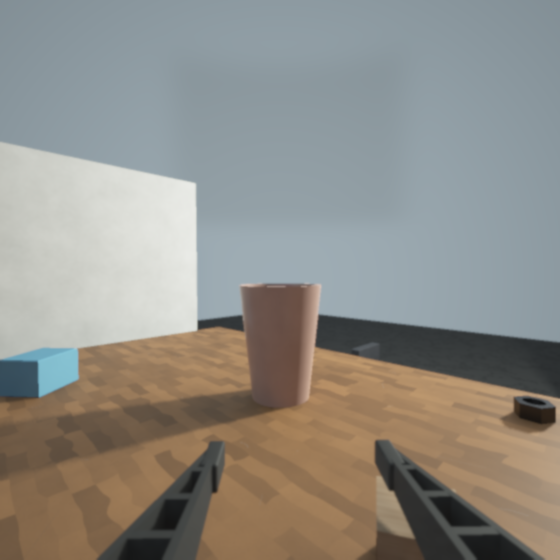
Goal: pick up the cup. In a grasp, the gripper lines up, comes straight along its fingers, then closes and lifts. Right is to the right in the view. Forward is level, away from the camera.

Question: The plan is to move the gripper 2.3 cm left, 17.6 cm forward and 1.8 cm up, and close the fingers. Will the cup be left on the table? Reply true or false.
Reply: true

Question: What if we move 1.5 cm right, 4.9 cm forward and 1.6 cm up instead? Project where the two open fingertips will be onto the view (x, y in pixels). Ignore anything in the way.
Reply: [262, 380] and [374, 379]

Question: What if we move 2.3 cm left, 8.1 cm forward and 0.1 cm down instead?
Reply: [212, 389] and [308, 389]

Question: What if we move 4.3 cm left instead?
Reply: [129, 453] and [279, 452]
